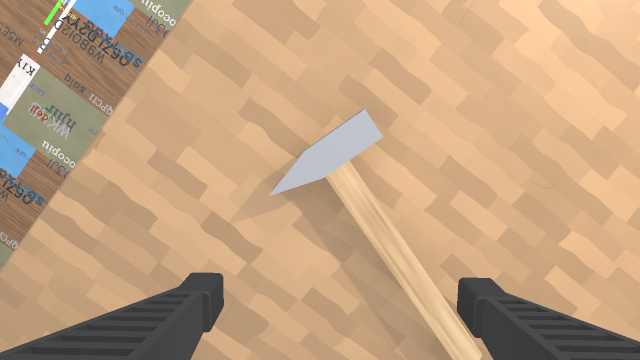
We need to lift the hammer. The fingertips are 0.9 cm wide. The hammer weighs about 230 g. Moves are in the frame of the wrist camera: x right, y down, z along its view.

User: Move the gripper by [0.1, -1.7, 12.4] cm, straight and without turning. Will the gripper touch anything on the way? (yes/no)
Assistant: no

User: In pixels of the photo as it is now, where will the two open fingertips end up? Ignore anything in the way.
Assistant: [273, 207] and [392, 209]
